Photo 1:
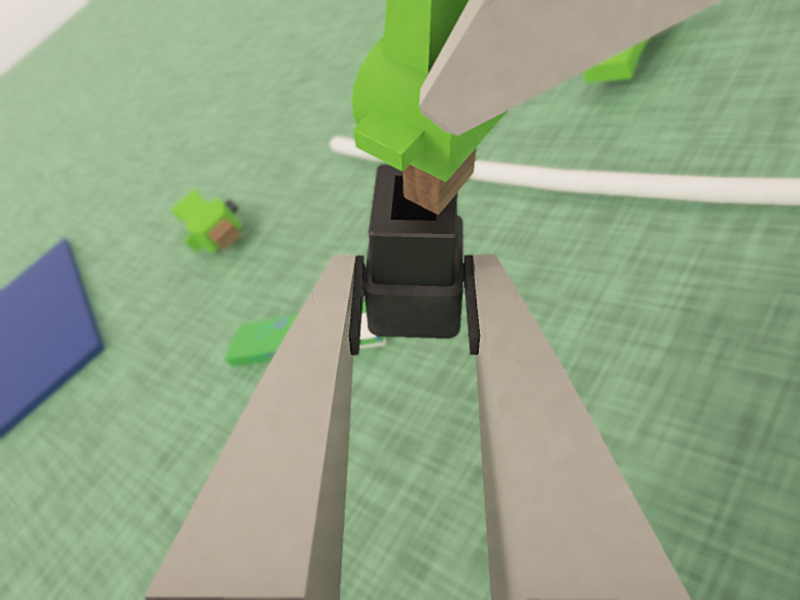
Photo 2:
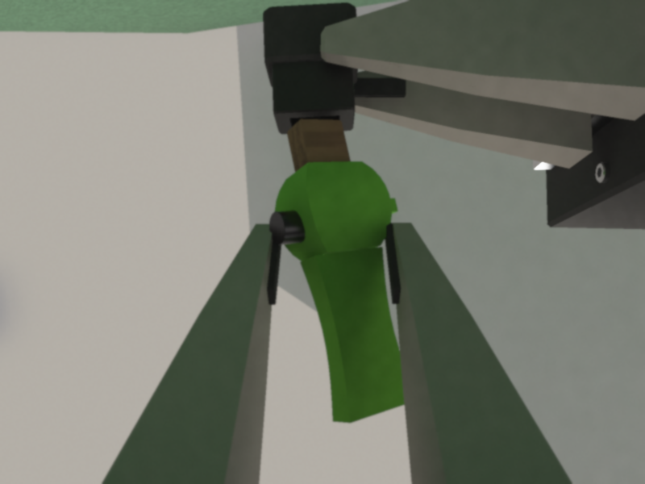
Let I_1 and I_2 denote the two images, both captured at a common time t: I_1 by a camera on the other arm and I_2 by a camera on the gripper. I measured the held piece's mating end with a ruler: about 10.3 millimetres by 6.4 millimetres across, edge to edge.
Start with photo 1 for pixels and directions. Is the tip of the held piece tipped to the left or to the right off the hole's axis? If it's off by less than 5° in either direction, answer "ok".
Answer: ok

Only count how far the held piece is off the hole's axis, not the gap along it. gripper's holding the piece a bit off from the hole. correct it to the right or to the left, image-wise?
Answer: to the left

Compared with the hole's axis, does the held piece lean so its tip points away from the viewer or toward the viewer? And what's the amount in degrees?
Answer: 9° away

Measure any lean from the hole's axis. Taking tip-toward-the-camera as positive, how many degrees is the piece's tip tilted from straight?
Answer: -9 degrees

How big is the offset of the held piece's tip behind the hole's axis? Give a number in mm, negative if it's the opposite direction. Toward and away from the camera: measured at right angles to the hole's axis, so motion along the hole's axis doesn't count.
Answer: 0.2

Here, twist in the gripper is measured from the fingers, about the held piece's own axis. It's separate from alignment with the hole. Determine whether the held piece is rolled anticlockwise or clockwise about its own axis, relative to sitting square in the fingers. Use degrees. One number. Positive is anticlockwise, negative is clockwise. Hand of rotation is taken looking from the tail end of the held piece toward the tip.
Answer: -32

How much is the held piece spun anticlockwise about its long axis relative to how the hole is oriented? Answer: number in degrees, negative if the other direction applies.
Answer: -32
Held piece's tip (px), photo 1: [439, 186]
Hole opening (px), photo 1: [414, 197]
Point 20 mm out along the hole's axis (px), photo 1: [414, 84]
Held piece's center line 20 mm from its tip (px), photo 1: [442, 83]
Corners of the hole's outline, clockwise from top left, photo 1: [395, 175], [437, 176], [436, 221], [390, 219]
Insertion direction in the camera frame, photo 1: [0.02, 0.66, 0.75]
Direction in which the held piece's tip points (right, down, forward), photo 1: [0.03, 0.53, 0.84]
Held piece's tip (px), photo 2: [313, 125]
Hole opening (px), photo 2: [315, 122]
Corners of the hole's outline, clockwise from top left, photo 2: [289, 118], [339, 115], [339, 126], [291, 129]
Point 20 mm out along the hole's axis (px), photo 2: [319, 209]
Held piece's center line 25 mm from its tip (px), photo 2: [338, 236]
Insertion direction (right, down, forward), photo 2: [-0.05, -0.99, 0.15]
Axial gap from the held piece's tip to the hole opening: 2.1 mm
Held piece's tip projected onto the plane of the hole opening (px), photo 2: [313, 116]
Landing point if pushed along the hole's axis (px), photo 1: [439, 196]
